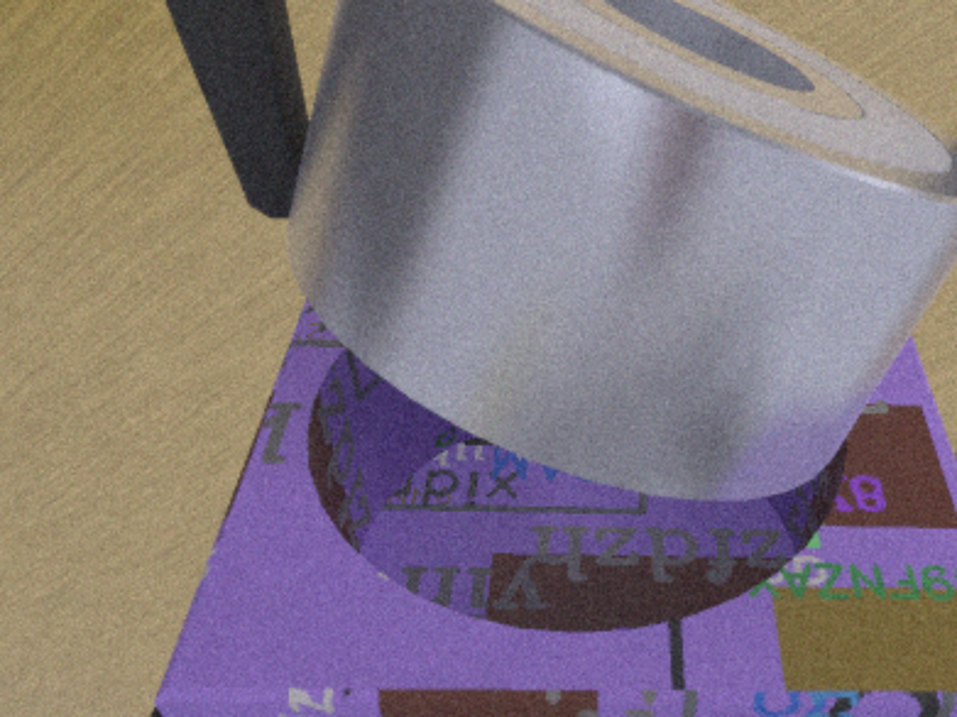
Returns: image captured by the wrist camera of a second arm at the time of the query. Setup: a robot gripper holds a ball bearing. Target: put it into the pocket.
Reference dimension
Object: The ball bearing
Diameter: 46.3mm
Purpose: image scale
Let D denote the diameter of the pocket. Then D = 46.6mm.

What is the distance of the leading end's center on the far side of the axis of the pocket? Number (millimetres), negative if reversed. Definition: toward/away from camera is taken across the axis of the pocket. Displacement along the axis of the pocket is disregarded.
1.2
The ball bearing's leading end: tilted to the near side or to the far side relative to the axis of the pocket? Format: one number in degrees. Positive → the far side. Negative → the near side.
-10.7
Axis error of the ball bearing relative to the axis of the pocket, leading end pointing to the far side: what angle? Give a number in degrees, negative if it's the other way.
-10.7
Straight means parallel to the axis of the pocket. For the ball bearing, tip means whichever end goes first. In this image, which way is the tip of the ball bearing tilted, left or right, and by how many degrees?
Left, 19.8 degrees
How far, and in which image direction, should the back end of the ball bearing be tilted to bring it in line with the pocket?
19.8° to the left
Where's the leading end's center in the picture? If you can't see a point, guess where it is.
(585, 310)
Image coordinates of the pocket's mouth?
(583, 409)
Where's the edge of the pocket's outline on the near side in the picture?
(579, 632)
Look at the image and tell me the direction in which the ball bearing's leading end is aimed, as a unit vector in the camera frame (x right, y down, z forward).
[-0.39, 0.77, 0.51]
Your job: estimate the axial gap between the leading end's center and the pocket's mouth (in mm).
9.9 mm
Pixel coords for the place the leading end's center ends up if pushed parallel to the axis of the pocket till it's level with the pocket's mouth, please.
(584, 399)
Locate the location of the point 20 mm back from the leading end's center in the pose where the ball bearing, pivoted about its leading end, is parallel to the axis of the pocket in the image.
(589, 67)
